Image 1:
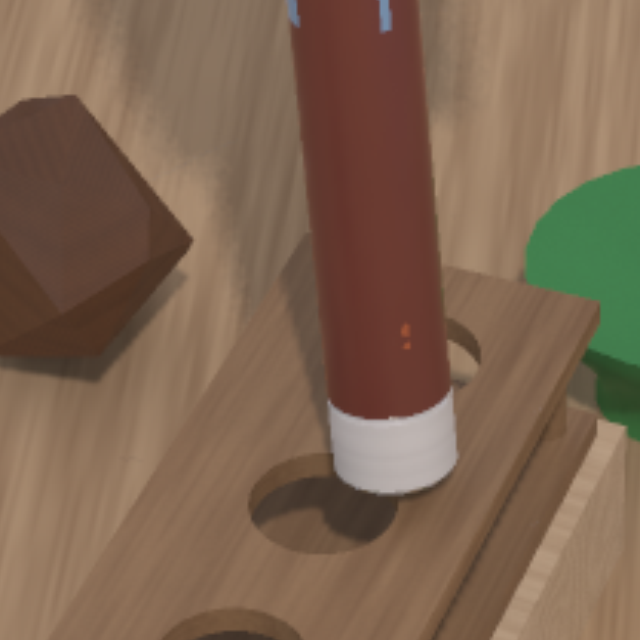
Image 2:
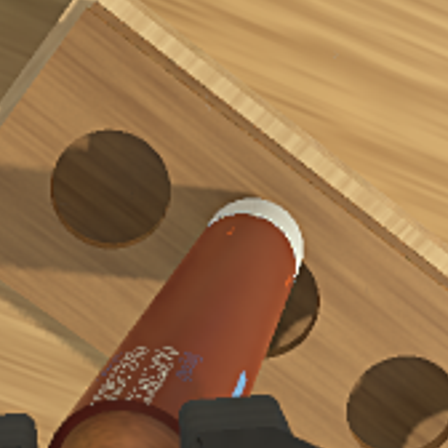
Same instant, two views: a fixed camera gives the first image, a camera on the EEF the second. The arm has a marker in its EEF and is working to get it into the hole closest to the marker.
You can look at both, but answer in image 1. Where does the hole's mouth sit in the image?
[323, 503]
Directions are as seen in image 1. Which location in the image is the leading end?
[396, 465]
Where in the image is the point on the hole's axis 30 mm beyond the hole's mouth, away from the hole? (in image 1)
[317, 330]
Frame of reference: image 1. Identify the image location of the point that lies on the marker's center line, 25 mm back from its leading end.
[381, 303]
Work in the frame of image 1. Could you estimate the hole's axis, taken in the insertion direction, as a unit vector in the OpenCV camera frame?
[-0.01, 0.75, 0.66]
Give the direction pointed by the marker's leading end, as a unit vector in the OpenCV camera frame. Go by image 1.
[0.06, 0.85, 0.52]
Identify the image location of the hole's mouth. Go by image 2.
[261, 303]
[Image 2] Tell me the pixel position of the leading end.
[254, 246]
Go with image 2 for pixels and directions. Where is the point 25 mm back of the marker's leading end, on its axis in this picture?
[231, 287]
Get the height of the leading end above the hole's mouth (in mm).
2.5
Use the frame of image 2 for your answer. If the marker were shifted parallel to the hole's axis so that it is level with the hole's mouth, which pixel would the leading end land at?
[253, 242]
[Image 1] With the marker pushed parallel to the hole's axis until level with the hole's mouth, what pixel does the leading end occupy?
[396, 479]
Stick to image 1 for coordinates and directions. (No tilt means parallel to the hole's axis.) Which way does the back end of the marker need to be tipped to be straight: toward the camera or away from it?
The back end needs to be tipped toward the camera.
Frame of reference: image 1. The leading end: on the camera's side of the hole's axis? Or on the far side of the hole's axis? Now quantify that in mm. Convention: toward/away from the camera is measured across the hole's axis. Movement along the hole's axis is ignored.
4.2 mm to the far side
